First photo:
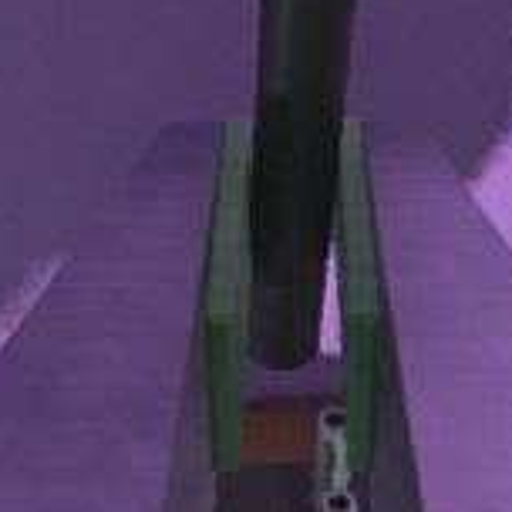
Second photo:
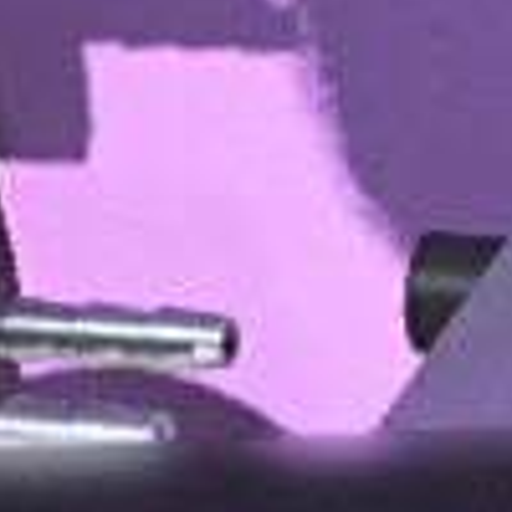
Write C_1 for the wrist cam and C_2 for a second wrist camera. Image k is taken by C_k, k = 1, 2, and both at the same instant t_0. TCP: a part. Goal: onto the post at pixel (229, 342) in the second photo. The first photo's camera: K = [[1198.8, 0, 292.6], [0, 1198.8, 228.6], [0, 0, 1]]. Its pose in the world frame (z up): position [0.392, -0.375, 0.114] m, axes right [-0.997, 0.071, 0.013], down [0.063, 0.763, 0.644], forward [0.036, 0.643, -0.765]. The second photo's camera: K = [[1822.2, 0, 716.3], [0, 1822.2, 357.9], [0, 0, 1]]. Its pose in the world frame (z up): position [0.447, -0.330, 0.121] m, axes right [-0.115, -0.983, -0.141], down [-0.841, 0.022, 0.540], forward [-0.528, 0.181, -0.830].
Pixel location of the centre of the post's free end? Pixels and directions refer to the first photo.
(334, 418)
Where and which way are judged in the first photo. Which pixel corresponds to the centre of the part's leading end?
(281, 344)
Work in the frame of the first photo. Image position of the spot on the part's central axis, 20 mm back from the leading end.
(294, 177)
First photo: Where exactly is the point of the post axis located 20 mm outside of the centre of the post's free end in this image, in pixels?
(345, 275)
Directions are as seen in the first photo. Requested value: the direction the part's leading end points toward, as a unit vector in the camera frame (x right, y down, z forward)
[-0.06, 0.76, 0.65]
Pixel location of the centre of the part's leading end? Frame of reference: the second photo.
(420, 292)
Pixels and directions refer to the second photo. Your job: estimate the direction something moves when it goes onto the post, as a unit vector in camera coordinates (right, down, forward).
[-0.99, -0.06, 0.13]
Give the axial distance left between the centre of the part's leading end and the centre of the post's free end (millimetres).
13.3
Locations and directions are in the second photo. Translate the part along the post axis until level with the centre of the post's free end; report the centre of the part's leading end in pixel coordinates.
(198, 279)
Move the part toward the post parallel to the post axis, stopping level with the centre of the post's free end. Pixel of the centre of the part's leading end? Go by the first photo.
(278, 436)
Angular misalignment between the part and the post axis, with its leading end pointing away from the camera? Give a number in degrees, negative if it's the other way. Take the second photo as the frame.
-1
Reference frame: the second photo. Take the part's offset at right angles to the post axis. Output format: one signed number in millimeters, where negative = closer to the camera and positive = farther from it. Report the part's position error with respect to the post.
-5.1
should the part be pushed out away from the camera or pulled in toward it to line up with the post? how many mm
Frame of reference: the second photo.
pushed out away from the camera, 5.1 mm
